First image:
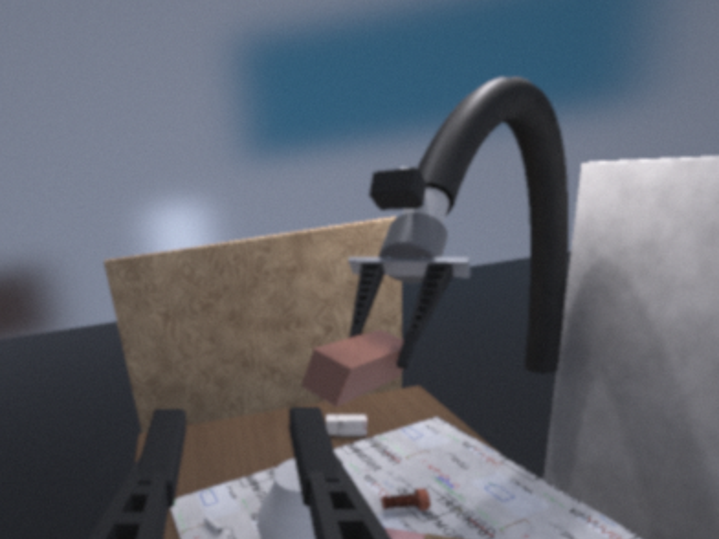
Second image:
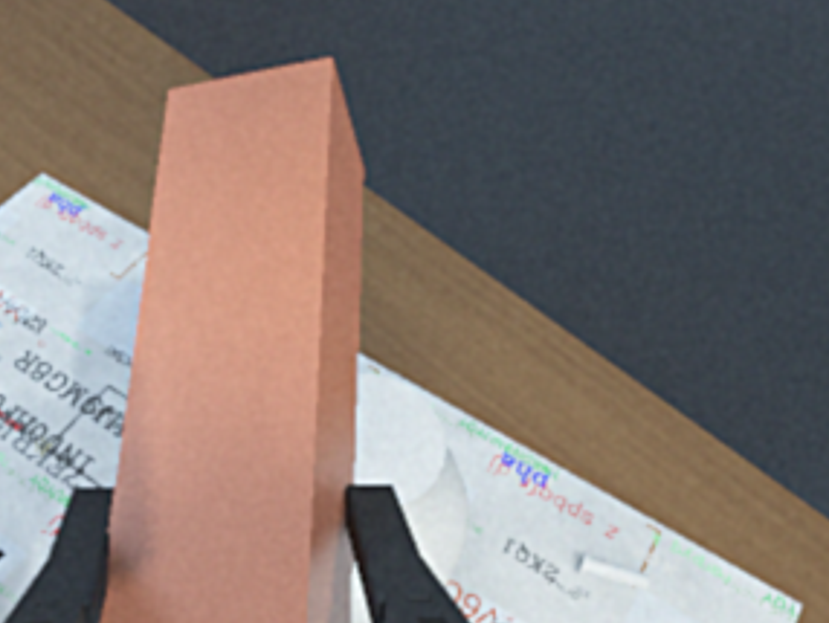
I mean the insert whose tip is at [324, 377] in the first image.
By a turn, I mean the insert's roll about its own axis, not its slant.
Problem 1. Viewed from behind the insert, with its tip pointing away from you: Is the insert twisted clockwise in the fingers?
no

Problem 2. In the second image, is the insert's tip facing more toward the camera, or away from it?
away

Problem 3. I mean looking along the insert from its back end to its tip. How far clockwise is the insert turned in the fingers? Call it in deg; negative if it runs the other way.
-19
